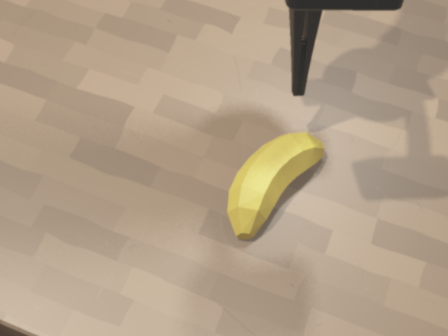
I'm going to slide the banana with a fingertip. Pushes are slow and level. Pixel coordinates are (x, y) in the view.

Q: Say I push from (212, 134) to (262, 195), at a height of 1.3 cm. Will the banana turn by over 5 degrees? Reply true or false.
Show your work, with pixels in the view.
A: In the view, it goes mostly down.
The center of mass is at (271, 174).
The push's line passes left of the center of mass.
Pushing down, left of the center of mass, turns it counterclockwise.
Answer: true
